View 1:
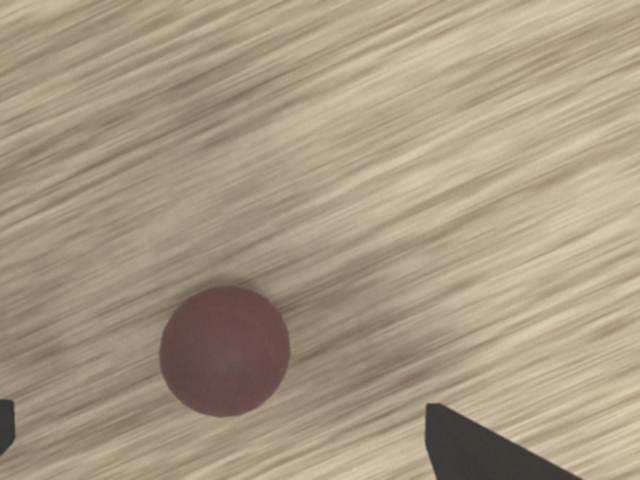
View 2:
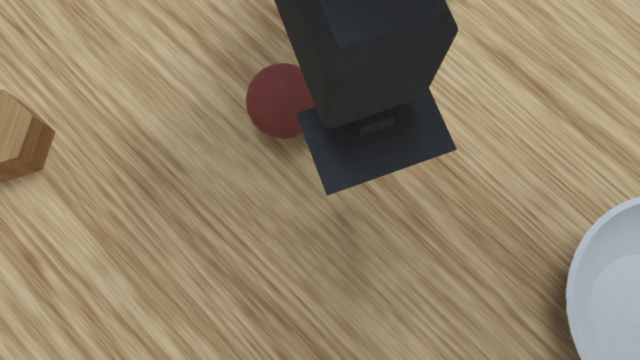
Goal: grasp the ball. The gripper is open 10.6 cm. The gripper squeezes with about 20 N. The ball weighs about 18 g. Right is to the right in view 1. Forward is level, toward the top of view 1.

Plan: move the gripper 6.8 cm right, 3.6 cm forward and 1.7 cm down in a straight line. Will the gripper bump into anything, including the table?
Yes.
